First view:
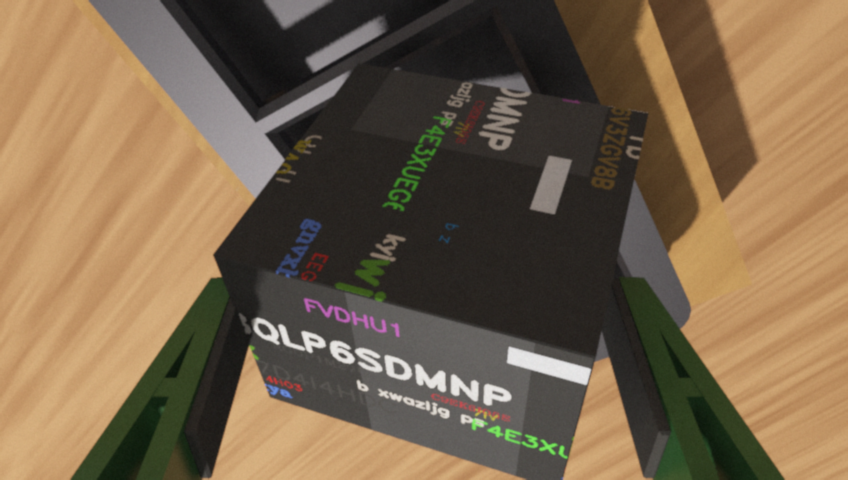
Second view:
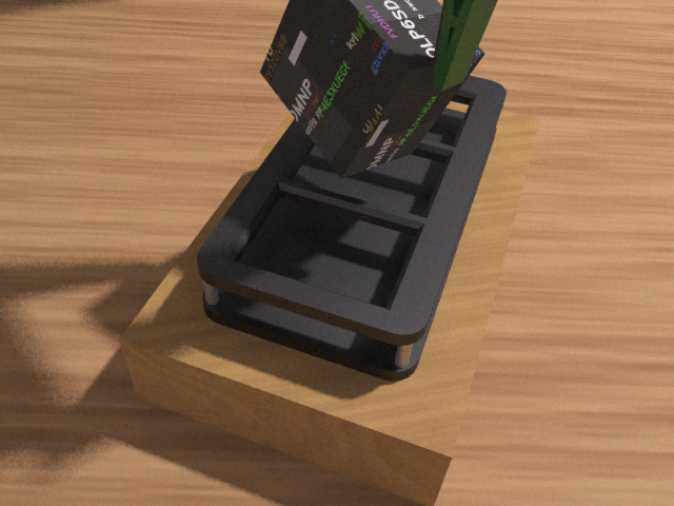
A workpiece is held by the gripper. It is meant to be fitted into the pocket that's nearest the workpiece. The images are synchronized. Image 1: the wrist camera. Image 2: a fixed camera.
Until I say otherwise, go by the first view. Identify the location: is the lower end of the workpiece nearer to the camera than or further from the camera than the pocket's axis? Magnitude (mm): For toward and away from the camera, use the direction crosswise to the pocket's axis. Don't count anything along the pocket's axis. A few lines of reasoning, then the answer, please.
The first view: leading end at (491, 168), pocket at (424, 153)
The second view: leading end at (337, 114), pocket at (370, 163)
Let g be the gap along the axis, d the offset away from the first view's camera, and s the offset to the right in the first view
s ≈ 15.3 mm
In the first view it looks 2.7 mm out along the axis: 0.48 g + 0.87 d - 0.08 s = 2.7
In the second view it looks 18.8 mm out along the axis: 0.79 g + 0.47 d + 0.4 s = 18.8
Solving: g = 19.9 mm, d = -6.5 mm
=> Nearer, 6.5 mm

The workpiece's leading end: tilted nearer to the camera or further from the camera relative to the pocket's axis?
Nearer

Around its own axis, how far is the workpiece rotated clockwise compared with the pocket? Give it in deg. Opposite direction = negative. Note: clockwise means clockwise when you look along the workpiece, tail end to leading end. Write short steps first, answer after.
Across its leading end, its midline runs from (368, 143) to (627, 196)
Matched to the pocket, that would run from (389, 193) to (621, 137)
So it's rolled about 30° clockwise
=> 30

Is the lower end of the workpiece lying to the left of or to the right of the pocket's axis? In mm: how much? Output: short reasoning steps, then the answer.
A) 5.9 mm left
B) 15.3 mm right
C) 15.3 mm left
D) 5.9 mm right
Leading end at (491, 168), pocket at (424, 153)
Gap along the axis ≈ 20.0 mm
Pushed straight in, it lands at (486, 126)
Its miss has a component of 63.2 px to the right
Scale that way ≈ 4.12 px/mm
Offset = 63.2 / 4.12 = 15.3 mm
=> B

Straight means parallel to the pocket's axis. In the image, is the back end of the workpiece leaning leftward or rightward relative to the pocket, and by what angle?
Leftward, 19°

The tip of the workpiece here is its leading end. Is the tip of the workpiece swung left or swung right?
It's swung right.

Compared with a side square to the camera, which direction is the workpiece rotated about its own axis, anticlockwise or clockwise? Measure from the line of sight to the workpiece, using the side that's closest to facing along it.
Anticlockwise
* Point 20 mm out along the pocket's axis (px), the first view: (422, 196)
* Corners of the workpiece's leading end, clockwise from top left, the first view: (358, 62), (648, 112), (610, 263), (377, 209)
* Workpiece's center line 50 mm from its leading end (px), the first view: (410, 355)
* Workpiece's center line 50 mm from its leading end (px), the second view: (392, 16)
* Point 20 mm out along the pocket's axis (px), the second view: (374, 125)
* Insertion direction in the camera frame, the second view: [-0.05, 0.69, 0.72]
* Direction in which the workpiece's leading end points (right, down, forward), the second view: [-0.39, 0.54, 0.74]
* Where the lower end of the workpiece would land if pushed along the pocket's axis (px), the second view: (334, 152)
